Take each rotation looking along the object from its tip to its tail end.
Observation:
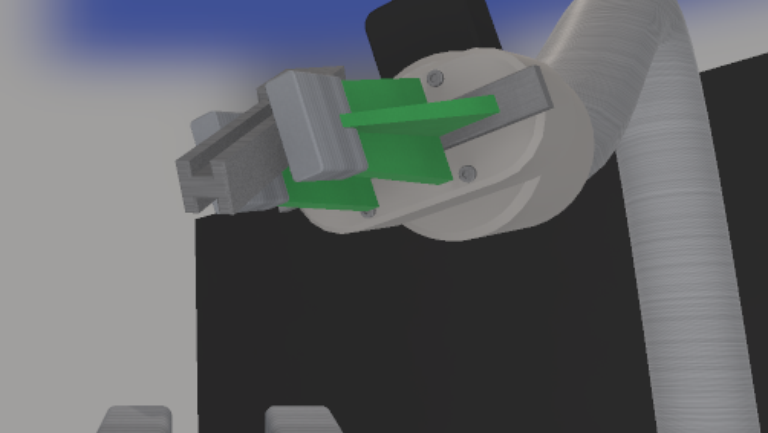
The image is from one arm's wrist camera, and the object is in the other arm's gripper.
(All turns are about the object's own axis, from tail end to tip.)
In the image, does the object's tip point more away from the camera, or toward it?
toward
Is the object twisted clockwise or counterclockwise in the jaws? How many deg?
clockwise, 21.9 deg
